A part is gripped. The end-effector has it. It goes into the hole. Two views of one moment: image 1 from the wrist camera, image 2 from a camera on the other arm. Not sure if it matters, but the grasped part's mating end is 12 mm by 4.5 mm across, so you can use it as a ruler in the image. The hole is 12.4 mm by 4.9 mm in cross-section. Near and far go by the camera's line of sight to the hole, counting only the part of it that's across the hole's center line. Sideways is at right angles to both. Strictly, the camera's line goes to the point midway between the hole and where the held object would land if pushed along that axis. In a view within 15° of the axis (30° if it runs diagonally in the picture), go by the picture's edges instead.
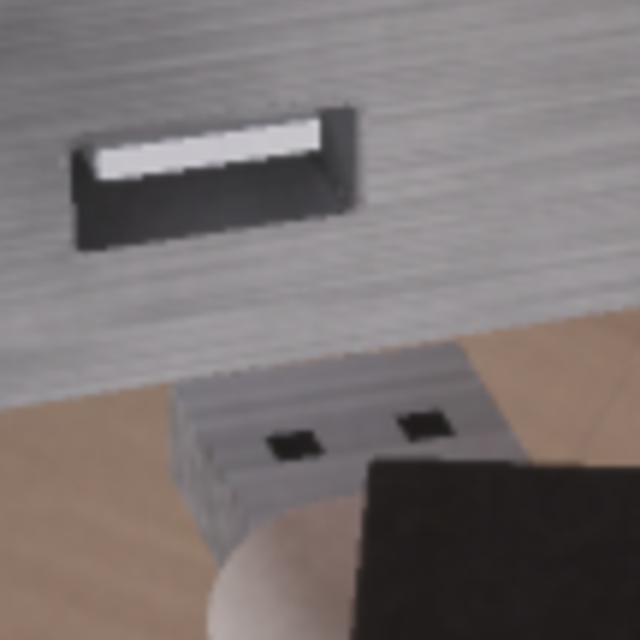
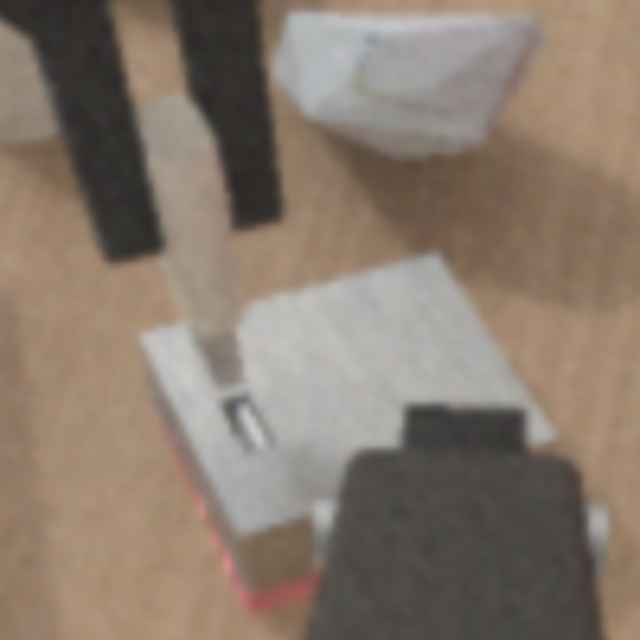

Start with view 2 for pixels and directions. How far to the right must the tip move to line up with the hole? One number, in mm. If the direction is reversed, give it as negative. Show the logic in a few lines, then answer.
Tip at [219, 363], hole at [246, 422]
Gap along the axis ≈ 13.4 mm
Pushed straight in, it lands at [226, 426]
Its miss has a component of 20.3 px to the left
Scale that way ≈ 6.34 px/mm
Offset = 20.3 / 6.34 = 3.2 mm
So: 3.2
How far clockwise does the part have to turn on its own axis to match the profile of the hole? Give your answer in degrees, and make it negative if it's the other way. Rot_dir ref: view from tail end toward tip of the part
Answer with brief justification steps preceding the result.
Across its tip, its midline runs from [205, 367] to [232, 358]
Matched to the hole, that would run from [205, 367] to [232, 358]
So it's rolled about 0°
So: 0
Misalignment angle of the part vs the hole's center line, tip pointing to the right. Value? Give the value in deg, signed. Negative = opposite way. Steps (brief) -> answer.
Tip at [219, 363]
30 mm back along its center line: [188, 201]
If it were straight, that would be at [200, 200]
The difference has a component of 12.6 px to the left
At about 7.24 px/mm, that's 12.6 / 7.24 = 1.7 mm
Its tail end leans asin(1.7 / 30) = 3° that way, so its tip points to the right
So: 3
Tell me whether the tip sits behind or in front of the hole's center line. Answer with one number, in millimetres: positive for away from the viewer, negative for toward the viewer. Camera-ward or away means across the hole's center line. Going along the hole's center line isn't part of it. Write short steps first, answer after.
View 2: tip at [219, 363], hole at [246, 422]
View 1: tip at [313, 406], hole at [216, 178]
Let g be the gap along the axis, d the offset away from view 2's camera, and s the offset to the right in view 2
s ≈ -3.2 mm
In view 2 it looks 9.2 mm out along the axis: 0.72 g + 0.7 d + 0.01 s = 9.2
In view 1 it looks 9.4 mm out along the axis: 0.54 g - 0.61 d - 0.58 s = 9.4
Solving: g = 13.4 mm, d = -0.5 mm
So: -0.5
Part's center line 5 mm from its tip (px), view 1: [352, 475]
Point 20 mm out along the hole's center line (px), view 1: [379, 415]
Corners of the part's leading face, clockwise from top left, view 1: [168, 379], [458, 336], [453, 432], [167, 476]
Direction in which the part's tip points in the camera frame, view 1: [-0.33, -0.63, 0.70]
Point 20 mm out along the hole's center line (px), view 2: [236, 325]
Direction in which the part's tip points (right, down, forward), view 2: [0.04, 0.57, 0.82]
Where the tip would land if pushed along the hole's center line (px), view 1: [209, 250]
